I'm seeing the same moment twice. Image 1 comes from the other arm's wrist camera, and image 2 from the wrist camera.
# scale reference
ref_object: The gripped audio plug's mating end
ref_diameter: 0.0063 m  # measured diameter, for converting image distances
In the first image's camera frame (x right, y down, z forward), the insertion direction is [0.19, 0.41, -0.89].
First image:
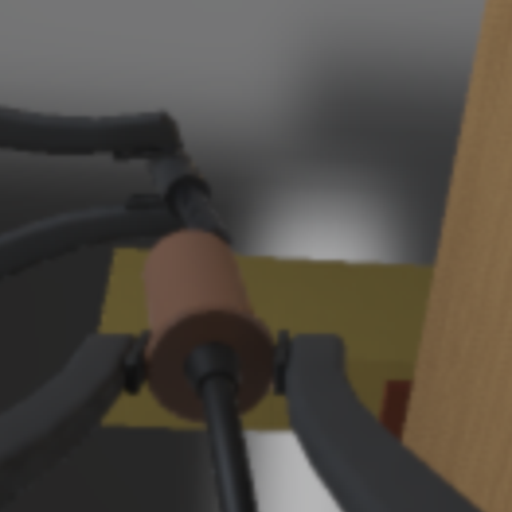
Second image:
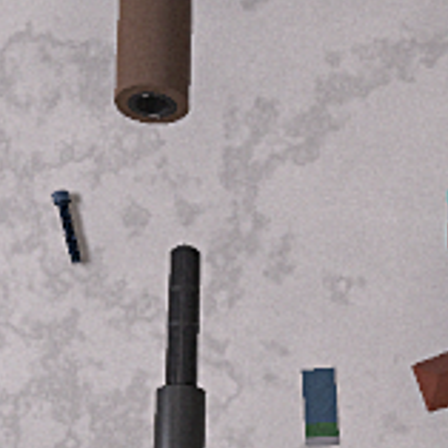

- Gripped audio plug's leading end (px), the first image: [216, 245]
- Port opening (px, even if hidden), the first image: [191, 274]
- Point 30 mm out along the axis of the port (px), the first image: [177, 213]
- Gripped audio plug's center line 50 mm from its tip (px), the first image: [172, 171]
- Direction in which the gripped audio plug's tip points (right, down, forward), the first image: [0.28, 0.39, -0.88]
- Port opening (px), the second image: [152, 105]
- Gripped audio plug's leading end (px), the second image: [185, 249]
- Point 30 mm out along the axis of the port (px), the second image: [147, 248]
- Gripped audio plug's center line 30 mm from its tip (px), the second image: [181, 391]
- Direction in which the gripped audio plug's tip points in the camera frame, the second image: [0.01, -0.97, 0.23]
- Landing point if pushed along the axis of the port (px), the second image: [189, 120]
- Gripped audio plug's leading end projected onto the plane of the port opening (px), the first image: [234, 306]

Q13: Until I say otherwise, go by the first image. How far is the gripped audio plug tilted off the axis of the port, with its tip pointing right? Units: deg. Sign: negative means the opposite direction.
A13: 5

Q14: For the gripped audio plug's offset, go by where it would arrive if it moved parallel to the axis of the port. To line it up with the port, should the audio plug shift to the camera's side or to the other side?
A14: the camera's side

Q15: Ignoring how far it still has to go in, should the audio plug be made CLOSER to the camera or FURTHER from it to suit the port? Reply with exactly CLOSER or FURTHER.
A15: CLOSER
